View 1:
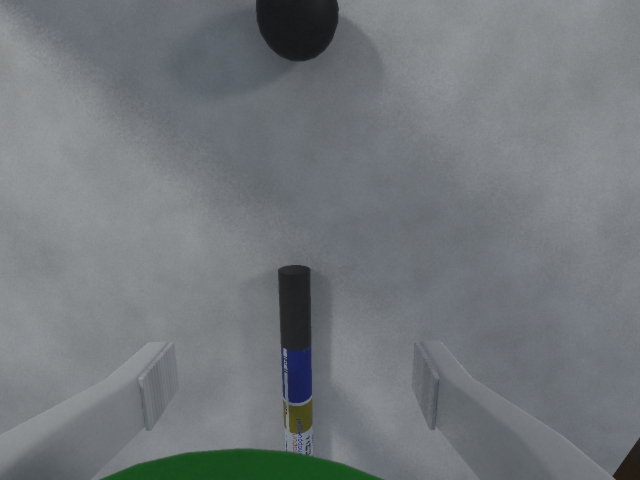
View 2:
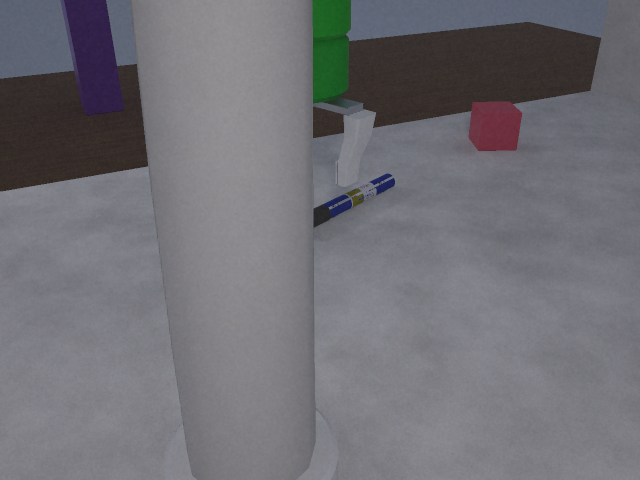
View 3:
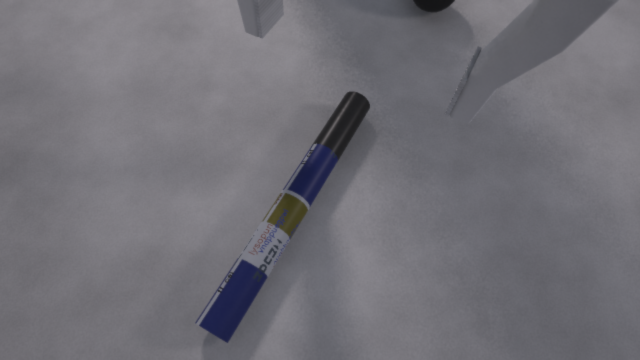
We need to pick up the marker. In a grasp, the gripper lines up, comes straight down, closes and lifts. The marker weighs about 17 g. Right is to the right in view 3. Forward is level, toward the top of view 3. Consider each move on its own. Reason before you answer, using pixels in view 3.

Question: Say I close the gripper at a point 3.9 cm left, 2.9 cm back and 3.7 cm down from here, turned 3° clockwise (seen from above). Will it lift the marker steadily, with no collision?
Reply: Open fingertips: [201, 122] and [347, 204]
Their height above the table: 2.1 cm
Way in: clear.
Between the pads: nothing. They close 0.5 cm short of it.
Answer: No

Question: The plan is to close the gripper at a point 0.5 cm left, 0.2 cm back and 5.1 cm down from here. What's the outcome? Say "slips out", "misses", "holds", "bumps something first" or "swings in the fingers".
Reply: Open fingertips: [271, 103] and [410, 166]
Their height above the table: 0.8 cm
Way in: clear.
The fingers overlap it by 0.9 cm from their tips.
Width at the pads: 1.5 cm
Once gripped, the pads press on it head-on.
Weight: about 17 g
Center of mass: [296, 198], 4.5 cm horizontally from the middle of where it's gripped
The pads can hold that.
Answer: holds

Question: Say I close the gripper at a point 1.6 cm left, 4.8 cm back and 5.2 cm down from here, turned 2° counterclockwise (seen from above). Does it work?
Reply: Open fingertips: [244, 176] and [399, 249]
Their height above the table: 0.7 cm
Way in: clear.
The fingers overlap it by 0.9 cm from their tips.
Width at the pads: 1.5 cm
Once gripped, the pads press on it head-on.
Weight: about 17 g
Center of mass: [296, 198], 0.1 cm horizontally from the middle of where it's gripped
The pads can hold that.
Answer: Yes

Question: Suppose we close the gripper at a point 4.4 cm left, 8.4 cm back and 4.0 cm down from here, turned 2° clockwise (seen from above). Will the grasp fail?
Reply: Open fingertips: [172, 230] and [341, 335]
Their height above the table: 1.8 cm
Way in: clear.
Between the pads: nothing. They close 0.2 cm short of it.
Answer: Yes.

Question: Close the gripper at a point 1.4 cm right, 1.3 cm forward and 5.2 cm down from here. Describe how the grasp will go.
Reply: Open fingertips: [305, 85] and [441, 144]
Their height above the table: 0.6 cm
Way in: clear.
The fingers overlap it by 1.0 cm from their tips.
Width at the pads: 1.6 cm
Once gripped, the pads press on it head-on.
Weight: about 17 g
Center of mass: [296, 198], 6.6 cm horizontally from the middle of where it's gripped
The pads can hold that.
Answer: It's held firmly, and lifts cleanly.
